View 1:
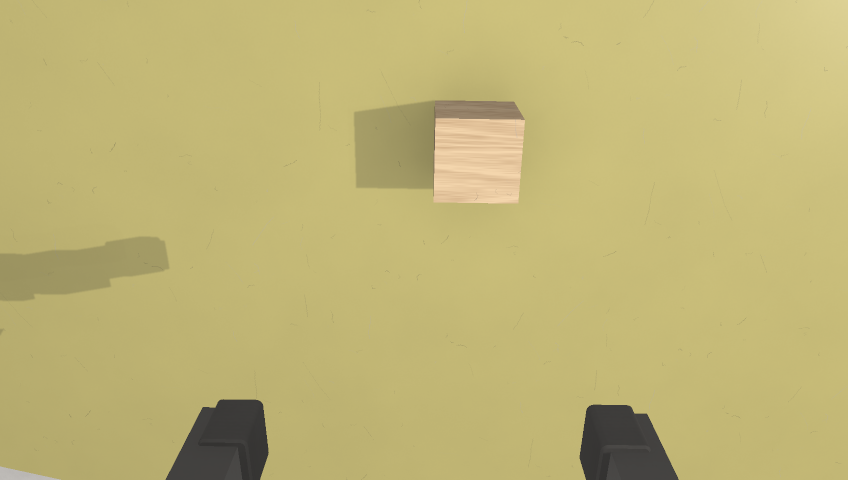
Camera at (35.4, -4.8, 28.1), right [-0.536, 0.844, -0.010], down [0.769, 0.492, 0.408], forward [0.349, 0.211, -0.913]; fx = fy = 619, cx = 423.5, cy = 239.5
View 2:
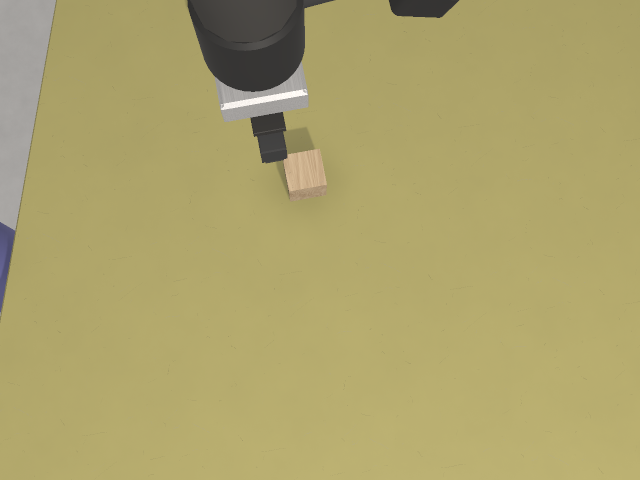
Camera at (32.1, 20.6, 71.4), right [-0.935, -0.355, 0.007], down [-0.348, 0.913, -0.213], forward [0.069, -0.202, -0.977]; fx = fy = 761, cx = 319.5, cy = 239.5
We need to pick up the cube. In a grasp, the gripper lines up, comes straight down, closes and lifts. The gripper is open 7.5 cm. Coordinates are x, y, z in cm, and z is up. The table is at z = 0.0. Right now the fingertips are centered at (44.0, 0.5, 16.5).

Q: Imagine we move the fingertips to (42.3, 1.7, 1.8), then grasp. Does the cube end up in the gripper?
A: Yes.

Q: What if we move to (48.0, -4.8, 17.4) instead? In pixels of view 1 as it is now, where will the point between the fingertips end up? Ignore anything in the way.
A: (134, 470)

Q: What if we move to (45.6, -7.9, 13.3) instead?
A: (127, 251)
